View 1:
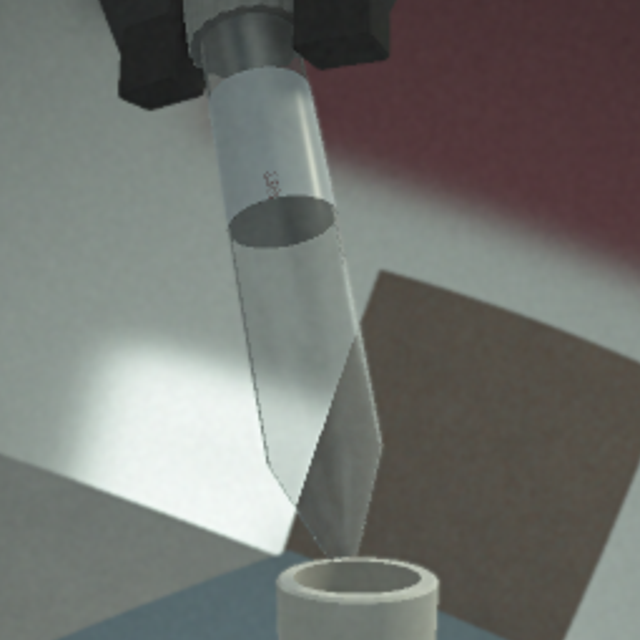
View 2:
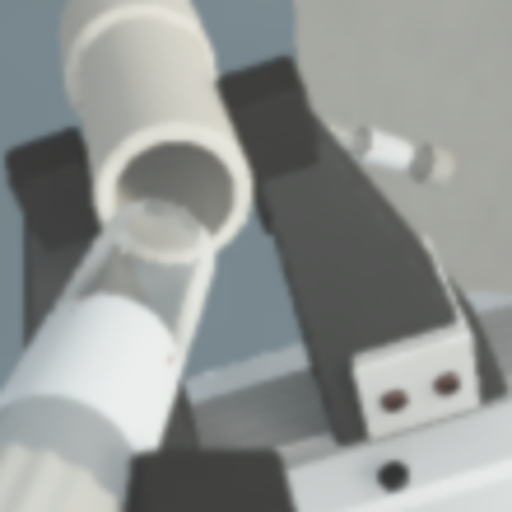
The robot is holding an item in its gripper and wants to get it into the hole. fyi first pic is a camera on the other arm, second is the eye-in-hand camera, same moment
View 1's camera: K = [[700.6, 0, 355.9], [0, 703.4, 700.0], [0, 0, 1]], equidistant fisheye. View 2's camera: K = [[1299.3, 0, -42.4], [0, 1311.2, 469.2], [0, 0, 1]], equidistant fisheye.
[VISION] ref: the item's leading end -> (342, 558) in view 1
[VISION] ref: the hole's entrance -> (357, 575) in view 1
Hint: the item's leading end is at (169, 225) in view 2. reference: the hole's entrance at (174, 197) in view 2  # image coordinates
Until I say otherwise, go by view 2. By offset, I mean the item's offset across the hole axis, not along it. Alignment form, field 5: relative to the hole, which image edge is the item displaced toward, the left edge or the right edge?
Left edge
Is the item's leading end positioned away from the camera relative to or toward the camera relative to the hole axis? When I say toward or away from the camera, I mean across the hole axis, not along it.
away
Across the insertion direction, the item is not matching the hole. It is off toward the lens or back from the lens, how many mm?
Back from the lens, 2.0 mm.
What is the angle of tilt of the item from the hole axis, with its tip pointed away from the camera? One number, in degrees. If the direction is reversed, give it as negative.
14
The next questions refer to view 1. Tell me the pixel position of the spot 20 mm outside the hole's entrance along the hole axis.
(358, 386)
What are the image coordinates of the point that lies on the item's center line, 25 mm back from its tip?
(302, 330)
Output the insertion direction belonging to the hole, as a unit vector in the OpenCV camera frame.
[-0.01, 0.91, 0.42]
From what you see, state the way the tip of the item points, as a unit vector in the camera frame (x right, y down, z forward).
[0.17, 0.97, 0.18]
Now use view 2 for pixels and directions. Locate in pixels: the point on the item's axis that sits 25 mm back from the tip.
(132, 306)
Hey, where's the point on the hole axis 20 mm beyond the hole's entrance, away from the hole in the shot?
(199, 290)
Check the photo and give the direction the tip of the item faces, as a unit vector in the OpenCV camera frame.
[0.28, -0.46, 0.84]
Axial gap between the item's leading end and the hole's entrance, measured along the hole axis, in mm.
2.4 mm
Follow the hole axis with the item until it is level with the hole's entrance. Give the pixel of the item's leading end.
(167, 215)
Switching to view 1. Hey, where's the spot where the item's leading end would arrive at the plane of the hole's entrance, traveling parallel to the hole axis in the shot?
(342, 580)
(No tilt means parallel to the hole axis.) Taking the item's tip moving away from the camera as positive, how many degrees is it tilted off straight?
-15°
